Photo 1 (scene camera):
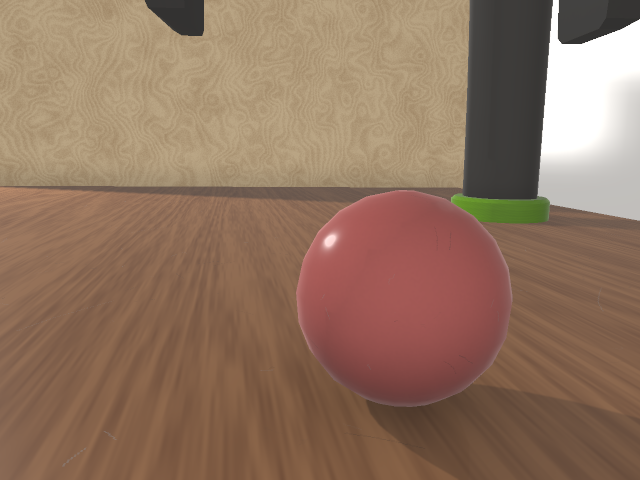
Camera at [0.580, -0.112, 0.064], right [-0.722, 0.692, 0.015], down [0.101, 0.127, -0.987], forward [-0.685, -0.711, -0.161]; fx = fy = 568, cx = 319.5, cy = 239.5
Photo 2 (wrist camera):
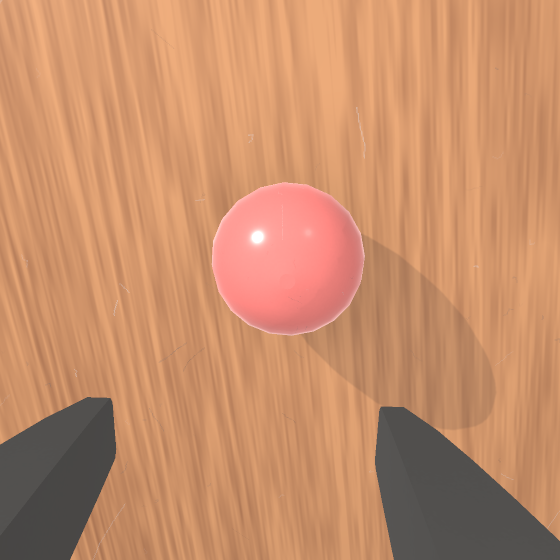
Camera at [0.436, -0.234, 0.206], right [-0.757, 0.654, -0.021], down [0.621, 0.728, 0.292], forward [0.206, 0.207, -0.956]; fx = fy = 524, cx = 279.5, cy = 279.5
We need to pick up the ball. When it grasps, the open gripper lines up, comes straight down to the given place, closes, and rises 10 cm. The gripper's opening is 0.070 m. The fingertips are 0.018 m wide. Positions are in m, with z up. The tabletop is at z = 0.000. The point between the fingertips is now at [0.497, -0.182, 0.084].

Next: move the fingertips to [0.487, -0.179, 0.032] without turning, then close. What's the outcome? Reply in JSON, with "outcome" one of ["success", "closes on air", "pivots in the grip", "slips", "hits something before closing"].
{"outcome": "slips"}
